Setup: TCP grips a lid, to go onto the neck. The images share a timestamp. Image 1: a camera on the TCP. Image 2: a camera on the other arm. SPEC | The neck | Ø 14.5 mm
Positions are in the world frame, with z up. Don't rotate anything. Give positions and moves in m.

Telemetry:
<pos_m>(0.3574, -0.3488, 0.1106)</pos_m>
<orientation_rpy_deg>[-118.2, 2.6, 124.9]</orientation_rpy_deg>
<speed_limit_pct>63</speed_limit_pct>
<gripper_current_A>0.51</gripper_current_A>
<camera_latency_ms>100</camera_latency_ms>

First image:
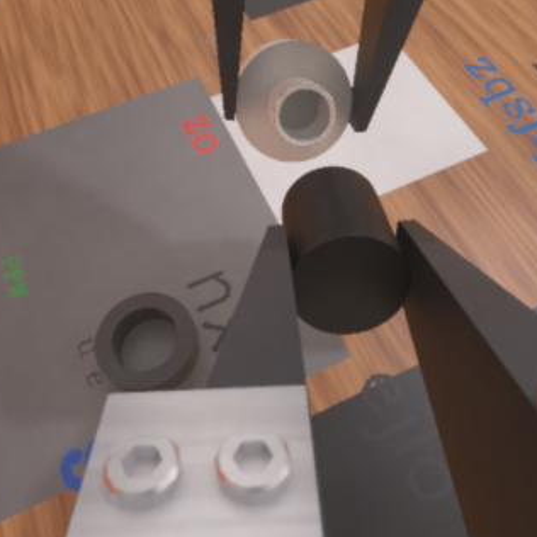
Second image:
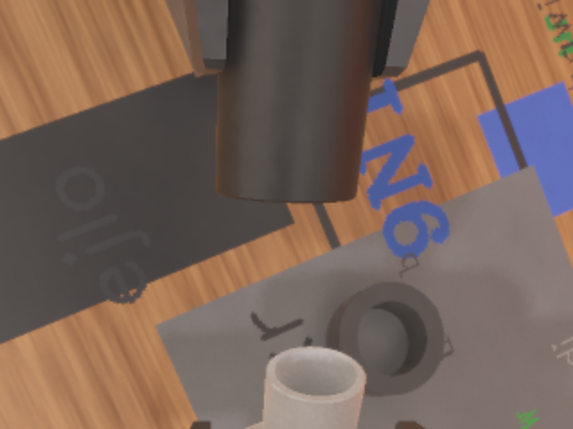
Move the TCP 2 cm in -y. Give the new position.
(0.3574, -0.3688, 0.1106)
